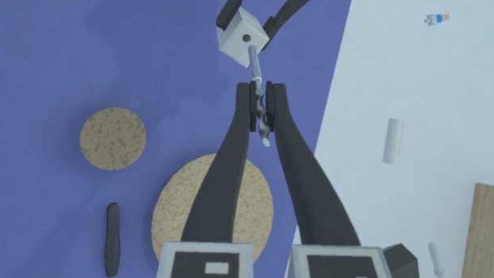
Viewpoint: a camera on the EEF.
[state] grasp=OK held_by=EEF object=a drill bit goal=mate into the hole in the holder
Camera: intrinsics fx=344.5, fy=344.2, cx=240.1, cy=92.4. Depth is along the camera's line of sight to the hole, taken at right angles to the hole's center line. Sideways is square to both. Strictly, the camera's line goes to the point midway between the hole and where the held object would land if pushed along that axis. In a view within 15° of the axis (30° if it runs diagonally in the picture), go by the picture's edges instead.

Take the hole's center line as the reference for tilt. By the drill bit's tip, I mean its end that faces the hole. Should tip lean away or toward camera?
away
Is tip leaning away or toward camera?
toward
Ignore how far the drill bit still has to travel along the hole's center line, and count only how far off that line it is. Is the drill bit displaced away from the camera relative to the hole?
No
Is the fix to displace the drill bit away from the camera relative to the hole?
Yes
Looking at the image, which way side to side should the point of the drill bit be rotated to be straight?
Left
